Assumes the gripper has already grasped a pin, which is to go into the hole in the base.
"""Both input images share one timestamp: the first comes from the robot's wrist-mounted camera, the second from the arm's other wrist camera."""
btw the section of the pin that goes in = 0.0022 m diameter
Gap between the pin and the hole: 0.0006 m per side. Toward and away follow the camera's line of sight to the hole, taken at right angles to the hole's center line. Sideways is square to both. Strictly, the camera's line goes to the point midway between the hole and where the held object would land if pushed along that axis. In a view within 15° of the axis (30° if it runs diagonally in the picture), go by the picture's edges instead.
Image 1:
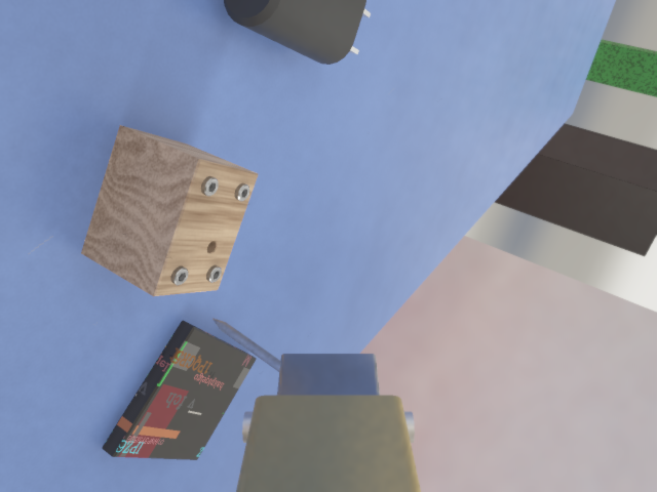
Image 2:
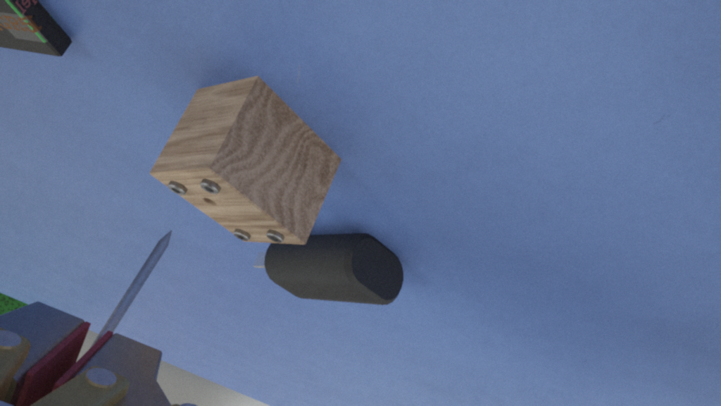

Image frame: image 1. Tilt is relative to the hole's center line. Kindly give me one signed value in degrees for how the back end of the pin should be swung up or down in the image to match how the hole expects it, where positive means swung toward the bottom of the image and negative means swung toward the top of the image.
-4.6°
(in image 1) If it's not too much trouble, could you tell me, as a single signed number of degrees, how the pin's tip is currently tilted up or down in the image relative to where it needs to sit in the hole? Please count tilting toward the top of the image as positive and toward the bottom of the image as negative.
+4.6°
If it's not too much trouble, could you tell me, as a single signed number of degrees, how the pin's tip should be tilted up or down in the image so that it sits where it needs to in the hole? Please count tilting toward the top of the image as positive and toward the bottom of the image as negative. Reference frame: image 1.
-4.6°
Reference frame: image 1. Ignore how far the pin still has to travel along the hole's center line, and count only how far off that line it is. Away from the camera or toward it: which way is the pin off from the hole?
toward
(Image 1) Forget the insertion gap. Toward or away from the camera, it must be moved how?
Away from the camera
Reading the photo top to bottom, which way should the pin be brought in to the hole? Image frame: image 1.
Toward the top
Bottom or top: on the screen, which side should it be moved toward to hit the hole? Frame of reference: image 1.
top
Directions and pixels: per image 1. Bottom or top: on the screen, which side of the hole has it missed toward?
bottom
